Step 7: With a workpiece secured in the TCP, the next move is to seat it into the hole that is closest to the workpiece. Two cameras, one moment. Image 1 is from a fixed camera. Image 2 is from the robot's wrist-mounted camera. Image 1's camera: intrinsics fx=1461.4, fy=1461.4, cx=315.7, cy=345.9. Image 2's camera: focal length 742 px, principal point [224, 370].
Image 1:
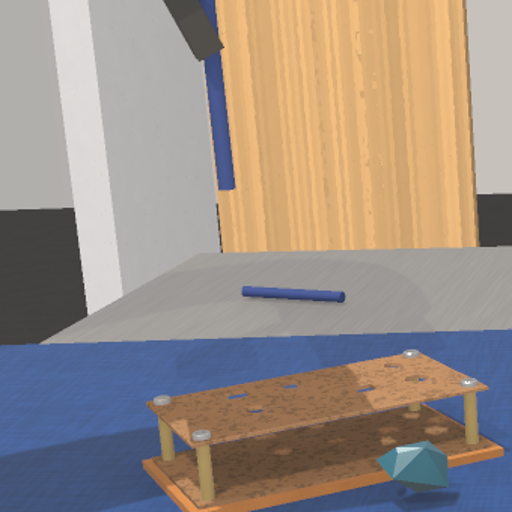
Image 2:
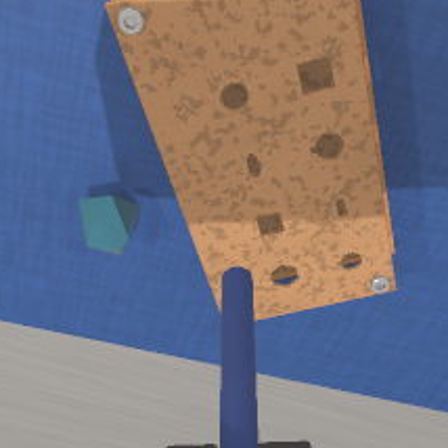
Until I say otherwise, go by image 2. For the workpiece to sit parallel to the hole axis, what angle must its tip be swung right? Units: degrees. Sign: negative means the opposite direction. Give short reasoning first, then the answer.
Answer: Tip at [237, 279]
30 mm back along its center line: [238, 384]
If it were straight, that would be at [241, 386]
The difference has a component of 3.2 px left
At about 5.62 px/mm, that's 3.2 / 5.62 = 0.6 mm
Its tail end leans asin(0.6 / 30) = 1° that way, so its tip points right
So: -1
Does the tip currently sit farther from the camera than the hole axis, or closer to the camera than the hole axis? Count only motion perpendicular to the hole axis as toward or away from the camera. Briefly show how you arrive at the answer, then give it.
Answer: Image 2: tip at [237, 279], hole at [235, 98]
Image 1: tip at [227, 189], hole at [256, 409]
Let g be the gap along the axis, d the offset away from image 2's camera, and s the offset to the right in image 2
s ≈ -1.6 mm
In image 2 it looks 34.8 mm out along the axis: 0.44 g + 0.9 d + 0.01 s = 34.8
In image 1 it looks 81.7 mm out along the axis: 0.96 g + 0.03 d + 0.29 s = 81.7
Solving: g = 85.7 mm, d = -3.2 mm
So: Closer
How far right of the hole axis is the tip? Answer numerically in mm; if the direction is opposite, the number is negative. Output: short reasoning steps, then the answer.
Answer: Tip at [237, 279], hole at [235, 98]
Gap along the axis ≈ 86.0 mm
Pushed straight in, it lands at [229, 87]
Its miss has a component of 5.5 px left
Scale that way ≈ 3.47 px/mm
Offset = 5.5 / 3.47 = 1.6 mm
So: -1.6
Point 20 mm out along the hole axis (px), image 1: [252, 359]
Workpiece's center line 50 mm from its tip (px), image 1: [211, 51]
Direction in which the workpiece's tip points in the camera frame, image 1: [0.09, 0.96, 0.27]
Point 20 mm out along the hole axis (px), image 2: [236, 132]
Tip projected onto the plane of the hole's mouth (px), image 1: [248, 411]
